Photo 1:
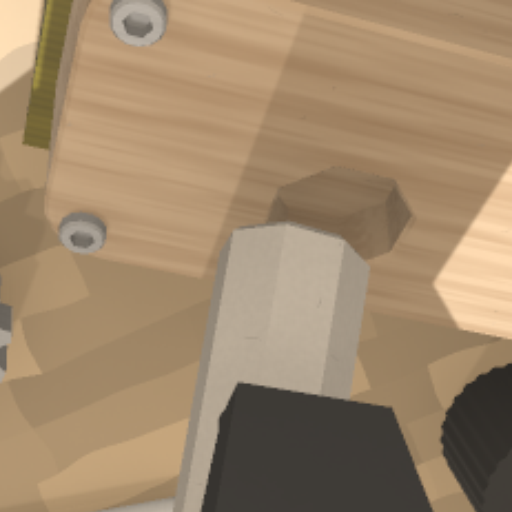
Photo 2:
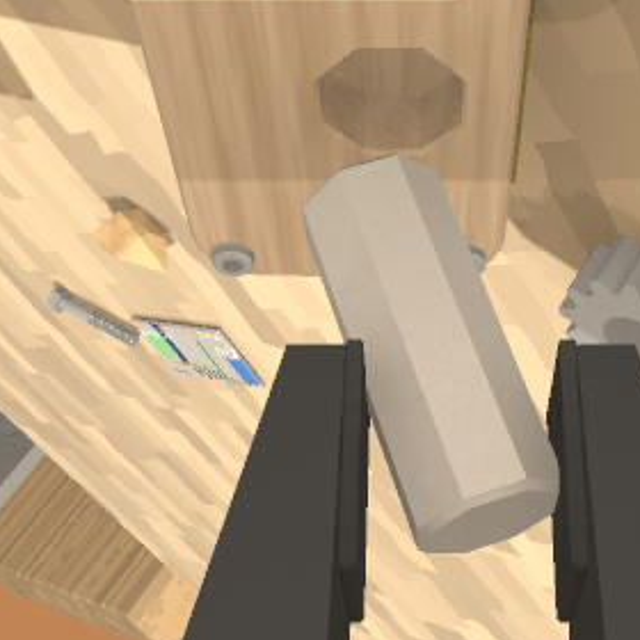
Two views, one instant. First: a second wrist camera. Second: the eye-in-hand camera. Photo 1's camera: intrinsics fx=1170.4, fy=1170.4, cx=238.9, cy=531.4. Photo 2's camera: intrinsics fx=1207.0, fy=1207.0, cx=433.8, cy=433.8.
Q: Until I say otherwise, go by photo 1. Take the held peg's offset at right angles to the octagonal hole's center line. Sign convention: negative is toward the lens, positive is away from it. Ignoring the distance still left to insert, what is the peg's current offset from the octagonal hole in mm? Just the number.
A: -5.2
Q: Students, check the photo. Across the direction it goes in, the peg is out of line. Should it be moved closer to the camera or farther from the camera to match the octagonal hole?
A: Farther
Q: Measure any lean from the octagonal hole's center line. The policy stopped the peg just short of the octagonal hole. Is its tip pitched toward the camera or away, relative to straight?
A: Its tip is pitched toward the camera.
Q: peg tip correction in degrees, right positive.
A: -11
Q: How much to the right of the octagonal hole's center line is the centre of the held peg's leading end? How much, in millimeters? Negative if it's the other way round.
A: -5.4
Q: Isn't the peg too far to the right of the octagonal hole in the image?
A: No
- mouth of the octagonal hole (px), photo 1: (338, 224)
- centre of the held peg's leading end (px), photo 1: (295, 252)
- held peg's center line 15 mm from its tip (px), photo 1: (275, 370)
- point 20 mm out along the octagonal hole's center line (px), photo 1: (344, 351)
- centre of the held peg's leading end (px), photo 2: (368, 198)
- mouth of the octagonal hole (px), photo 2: (391, 104)
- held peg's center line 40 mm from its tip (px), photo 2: (478, 484)
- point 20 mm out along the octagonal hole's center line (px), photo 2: (388, 237)
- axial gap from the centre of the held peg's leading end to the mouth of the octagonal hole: 8.8 mm
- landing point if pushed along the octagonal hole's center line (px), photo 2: (369, 143)
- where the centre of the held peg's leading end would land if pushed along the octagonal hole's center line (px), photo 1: (293, 197)
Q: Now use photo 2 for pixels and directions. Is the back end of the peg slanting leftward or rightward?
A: It slants rightward.
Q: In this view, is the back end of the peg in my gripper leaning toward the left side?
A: No
